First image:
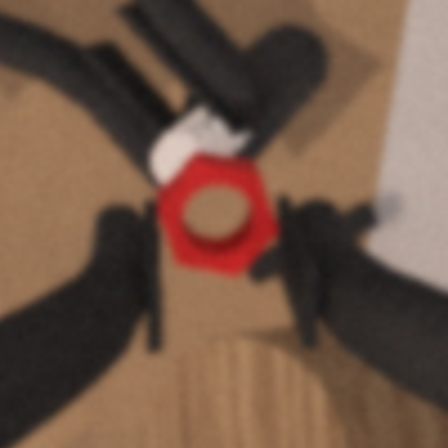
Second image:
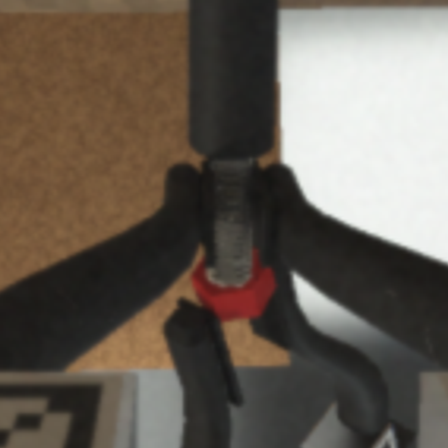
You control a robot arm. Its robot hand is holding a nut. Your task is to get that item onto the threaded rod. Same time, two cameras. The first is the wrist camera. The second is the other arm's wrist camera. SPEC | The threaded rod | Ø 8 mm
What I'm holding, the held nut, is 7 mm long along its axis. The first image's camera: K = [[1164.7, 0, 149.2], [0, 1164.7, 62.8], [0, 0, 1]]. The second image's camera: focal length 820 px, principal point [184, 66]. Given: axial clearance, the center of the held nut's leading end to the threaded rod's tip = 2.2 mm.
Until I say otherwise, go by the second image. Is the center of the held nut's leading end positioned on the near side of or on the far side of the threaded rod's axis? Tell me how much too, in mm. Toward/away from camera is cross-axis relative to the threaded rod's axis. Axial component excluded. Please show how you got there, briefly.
The second image: leading end at [229, 266], threaded rod at [228, 274]
The first image: leading end at [214, 204], threaded rod at [180, 164]
Let g be the gap along the axis, d the offset away from the second image's camera, and s the offset to the right in the second image
s ≈ 0.0 mm
In the second image it looks -1.4 mm out along the axis: 0.86 g - 0.51 d = -1.4
In the first image it looks 6.5 mm across the axis (down is positive): 0.99 d - 0.1 s = 6.5
Solving: g = 2.3 mm, d = 6.6 mm
=> far side, 6.6 mm
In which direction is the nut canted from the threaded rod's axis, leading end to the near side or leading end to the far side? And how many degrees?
near side, 13 deg
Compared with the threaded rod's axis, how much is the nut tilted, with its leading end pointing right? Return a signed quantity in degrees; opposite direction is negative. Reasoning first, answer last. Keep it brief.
Leading end at [229, 266]
10 mm back along its center line: [239, 305]
If it were straight, that would be at [228, 314]
The difference has a component of 11.5 px right
At about 5.38 px/mm, that's 11.5 / 5.38 = 2.1 mm
Its tail end leans asin(2.1 / 10) = 12° that way, so its leading end points left
=> -12
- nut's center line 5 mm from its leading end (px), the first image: [217, 215]
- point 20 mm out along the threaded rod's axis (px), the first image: [129, 211]
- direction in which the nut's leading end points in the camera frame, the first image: [-0.01, -0.16, 0.99]
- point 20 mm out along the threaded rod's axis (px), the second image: [227, 373]
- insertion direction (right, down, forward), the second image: [0.00, -0.96, -0.29]
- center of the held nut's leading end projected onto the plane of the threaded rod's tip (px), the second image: [229, 255]
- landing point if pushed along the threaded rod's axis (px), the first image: [219, 198]
